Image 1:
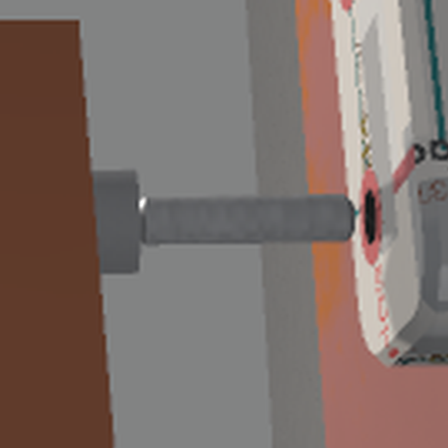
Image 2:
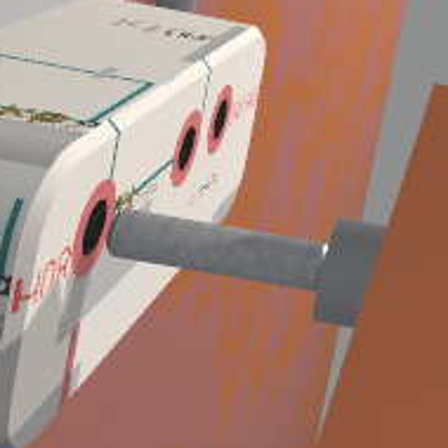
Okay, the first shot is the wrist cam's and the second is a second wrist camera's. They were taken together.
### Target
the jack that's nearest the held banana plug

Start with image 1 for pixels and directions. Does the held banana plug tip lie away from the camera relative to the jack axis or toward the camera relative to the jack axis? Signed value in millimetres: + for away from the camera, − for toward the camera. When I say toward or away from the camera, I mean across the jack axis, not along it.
0.0
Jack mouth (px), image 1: (370, 216)
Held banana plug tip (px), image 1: (352, 217)
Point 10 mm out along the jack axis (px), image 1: (250, 219)
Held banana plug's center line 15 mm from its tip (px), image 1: (172, 220)
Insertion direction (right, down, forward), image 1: [1.00, -0.02, -0.04]
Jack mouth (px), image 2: (94, 227)
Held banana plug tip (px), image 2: (112, 231)
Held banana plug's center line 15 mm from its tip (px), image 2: (292, 262)
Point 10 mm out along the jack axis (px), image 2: (215, 248)
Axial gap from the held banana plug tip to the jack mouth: 1.5 mm
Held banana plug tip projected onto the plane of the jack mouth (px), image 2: (94, 227)
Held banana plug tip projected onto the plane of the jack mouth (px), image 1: (370, 217)
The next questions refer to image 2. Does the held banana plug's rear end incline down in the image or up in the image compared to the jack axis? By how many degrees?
0°
